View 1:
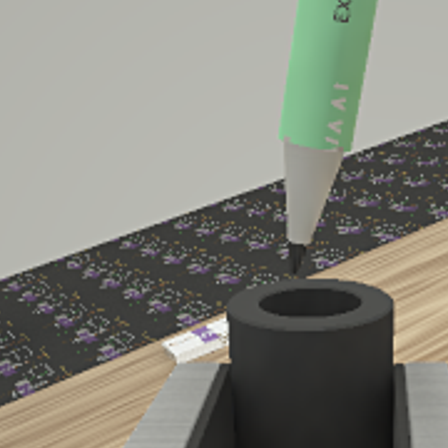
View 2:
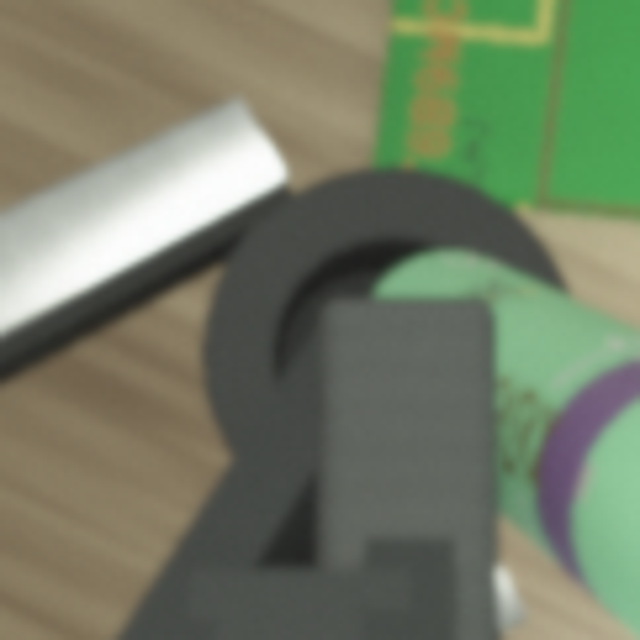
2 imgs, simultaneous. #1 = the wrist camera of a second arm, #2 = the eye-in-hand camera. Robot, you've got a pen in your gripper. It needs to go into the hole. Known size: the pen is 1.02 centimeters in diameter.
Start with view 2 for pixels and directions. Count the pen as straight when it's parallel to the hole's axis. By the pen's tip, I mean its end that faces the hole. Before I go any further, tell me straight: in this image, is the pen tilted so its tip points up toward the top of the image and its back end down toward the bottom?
Yes

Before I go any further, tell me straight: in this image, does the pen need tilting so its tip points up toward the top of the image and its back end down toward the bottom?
No

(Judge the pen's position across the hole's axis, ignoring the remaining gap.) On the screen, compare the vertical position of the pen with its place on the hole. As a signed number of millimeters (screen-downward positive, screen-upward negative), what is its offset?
-2.9 mm

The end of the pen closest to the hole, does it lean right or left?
It leans left.

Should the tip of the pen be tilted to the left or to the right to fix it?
The tip should be tilted to the right.

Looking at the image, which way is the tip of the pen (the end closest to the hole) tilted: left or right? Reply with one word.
left
